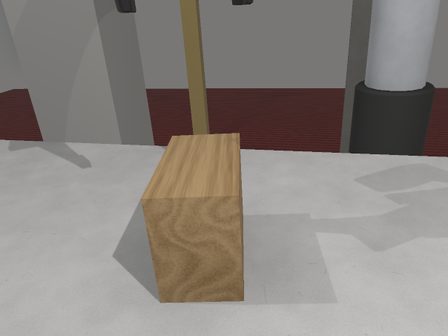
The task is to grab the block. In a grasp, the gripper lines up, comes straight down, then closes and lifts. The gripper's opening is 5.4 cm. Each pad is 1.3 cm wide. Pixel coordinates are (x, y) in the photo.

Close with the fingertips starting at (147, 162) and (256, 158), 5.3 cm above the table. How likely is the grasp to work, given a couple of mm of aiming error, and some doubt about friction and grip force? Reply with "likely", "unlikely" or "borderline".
borderline
